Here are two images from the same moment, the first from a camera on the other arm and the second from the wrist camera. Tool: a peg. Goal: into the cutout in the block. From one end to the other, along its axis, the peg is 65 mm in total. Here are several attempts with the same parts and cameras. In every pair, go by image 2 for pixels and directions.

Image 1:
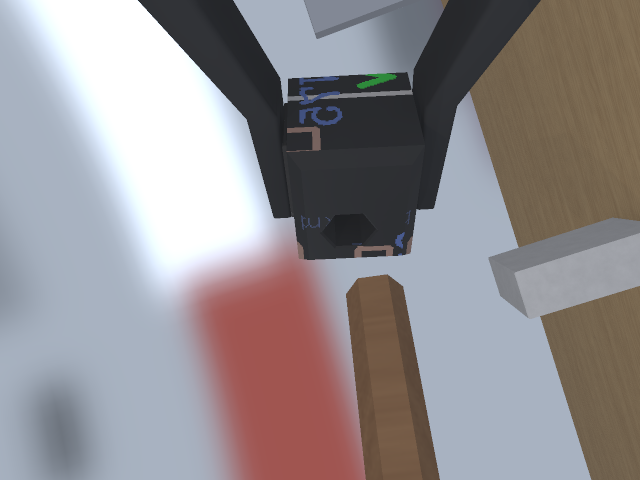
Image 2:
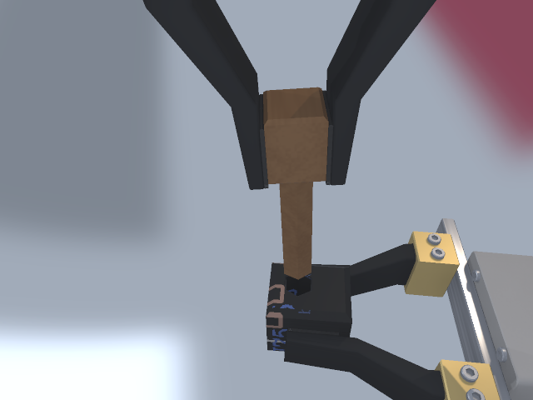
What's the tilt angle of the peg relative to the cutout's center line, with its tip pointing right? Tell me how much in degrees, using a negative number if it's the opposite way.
+2

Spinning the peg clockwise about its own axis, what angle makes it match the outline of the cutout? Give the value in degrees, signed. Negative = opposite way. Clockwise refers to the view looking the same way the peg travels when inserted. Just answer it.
+6

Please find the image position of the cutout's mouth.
[298, 283]

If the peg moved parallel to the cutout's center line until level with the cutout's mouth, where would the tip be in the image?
[296, 291]

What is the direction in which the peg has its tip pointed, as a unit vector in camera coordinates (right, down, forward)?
[0.06, 0.71, 0.70]

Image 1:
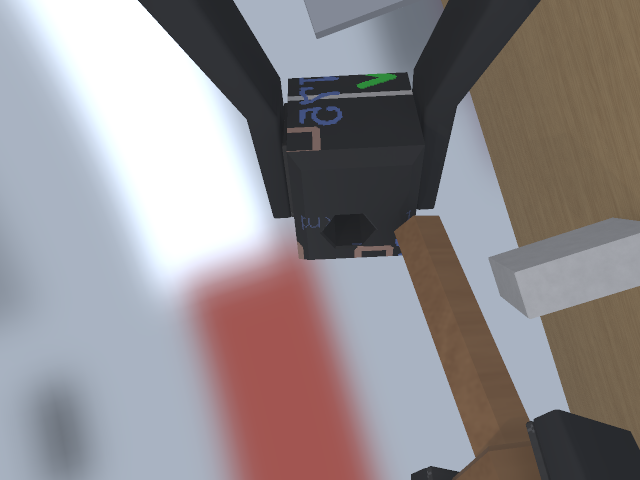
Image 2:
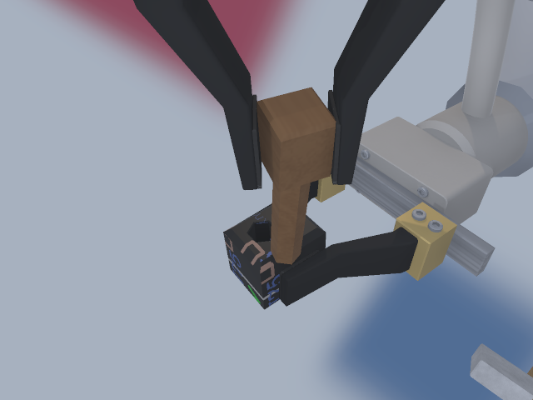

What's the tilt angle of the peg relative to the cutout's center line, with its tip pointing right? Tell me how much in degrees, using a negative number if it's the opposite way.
-4

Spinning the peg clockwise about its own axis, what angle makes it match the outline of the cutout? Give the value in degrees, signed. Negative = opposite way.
-14

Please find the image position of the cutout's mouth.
[262, 231]

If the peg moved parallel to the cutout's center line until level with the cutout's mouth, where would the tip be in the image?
[285, 253]

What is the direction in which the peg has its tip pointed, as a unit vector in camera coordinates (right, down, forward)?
[-0.01, 0.61, 0.79]
